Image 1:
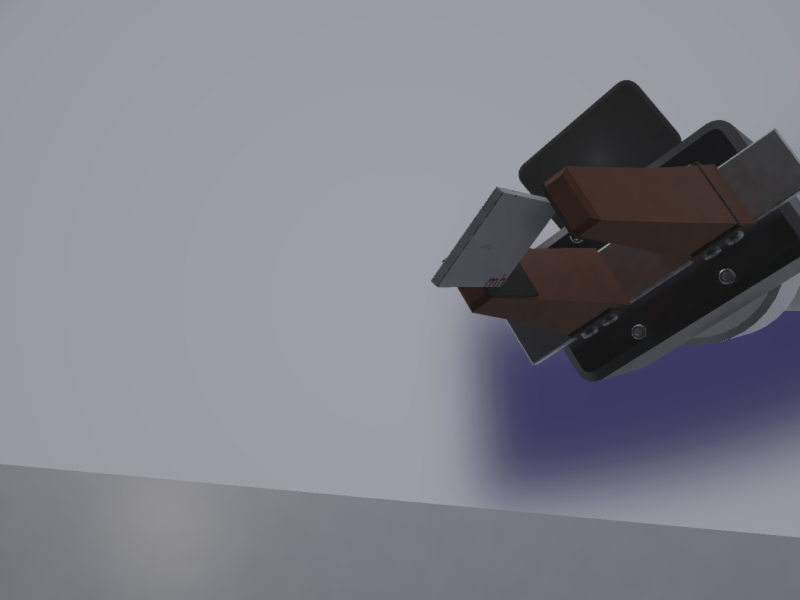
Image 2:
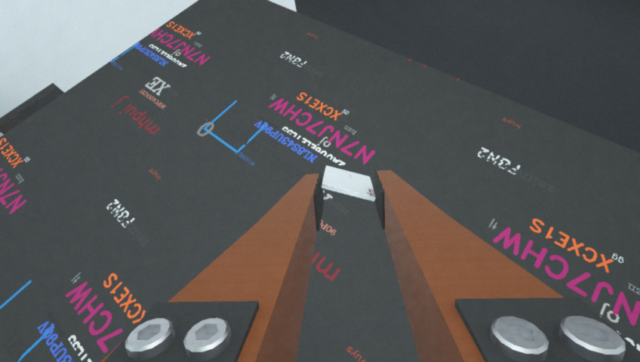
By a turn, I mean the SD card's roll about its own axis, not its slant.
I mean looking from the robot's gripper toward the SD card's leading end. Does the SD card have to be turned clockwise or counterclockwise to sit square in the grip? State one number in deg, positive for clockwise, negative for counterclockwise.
-18

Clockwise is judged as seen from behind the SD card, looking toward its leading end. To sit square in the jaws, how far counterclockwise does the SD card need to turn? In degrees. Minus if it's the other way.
18

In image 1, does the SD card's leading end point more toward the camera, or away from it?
toward

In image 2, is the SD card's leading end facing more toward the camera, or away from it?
away

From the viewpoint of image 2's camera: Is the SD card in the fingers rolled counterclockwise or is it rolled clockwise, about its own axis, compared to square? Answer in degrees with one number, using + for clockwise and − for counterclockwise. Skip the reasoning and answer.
18
